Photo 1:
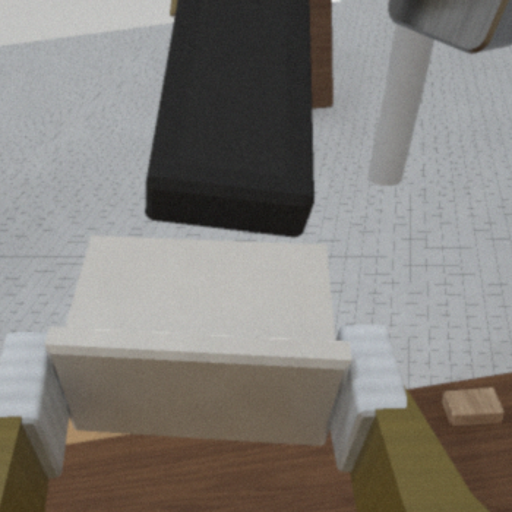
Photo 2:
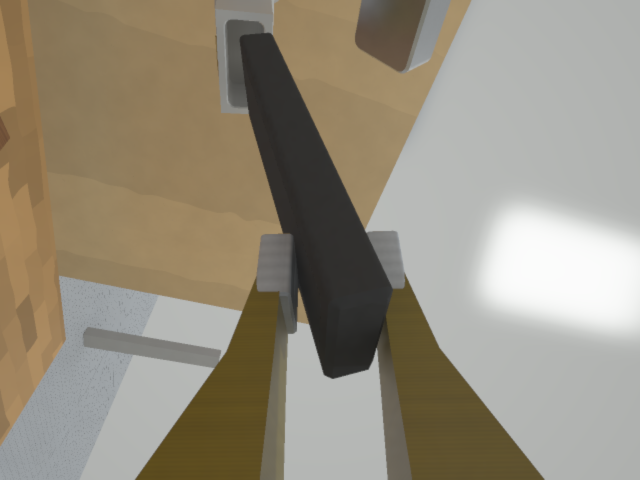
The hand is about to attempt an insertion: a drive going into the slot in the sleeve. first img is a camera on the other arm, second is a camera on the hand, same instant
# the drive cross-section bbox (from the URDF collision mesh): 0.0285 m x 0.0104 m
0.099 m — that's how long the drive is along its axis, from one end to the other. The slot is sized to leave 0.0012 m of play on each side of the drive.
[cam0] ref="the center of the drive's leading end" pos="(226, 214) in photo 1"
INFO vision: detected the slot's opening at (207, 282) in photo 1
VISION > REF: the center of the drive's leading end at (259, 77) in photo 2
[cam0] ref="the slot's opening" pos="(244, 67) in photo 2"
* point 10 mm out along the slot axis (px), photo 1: (210, 241)
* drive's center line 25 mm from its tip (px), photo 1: (234, 117)
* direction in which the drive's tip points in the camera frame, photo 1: [-0.09, 0.86, -0.50]
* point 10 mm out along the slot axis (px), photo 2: (245, 81)
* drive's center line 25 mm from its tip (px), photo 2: (274, 117)
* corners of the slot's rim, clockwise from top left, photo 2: (224, 19), (264, 22), (262, 108), (228, 106)
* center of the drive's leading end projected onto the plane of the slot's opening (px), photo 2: (258, 61)
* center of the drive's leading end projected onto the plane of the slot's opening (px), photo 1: (223, 261)

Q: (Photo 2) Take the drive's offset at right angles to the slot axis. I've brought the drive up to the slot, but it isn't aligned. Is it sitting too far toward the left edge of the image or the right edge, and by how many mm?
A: The right edge, 5 mm

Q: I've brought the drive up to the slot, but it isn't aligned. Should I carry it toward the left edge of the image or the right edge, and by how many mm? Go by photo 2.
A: The left edge, 5 mm

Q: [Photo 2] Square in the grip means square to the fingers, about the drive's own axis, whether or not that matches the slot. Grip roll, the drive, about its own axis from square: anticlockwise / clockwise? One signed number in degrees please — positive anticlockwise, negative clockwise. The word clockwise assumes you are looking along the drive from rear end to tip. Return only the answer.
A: -3

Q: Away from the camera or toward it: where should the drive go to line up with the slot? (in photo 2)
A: Away from it

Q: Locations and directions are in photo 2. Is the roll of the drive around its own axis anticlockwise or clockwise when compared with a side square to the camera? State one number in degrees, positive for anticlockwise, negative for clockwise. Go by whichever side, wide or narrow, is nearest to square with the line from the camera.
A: -14

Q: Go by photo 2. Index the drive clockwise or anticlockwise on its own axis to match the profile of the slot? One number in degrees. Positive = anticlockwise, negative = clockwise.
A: -6

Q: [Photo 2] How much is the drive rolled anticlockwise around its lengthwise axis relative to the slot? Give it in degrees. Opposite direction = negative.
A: 6

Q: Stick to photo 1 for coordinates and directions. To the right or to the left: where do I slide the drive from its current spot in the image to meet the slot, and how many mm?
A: To the left, 2 mm

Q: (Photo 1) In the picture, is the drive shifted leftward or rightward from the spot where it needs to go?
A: It's shifted rightward.
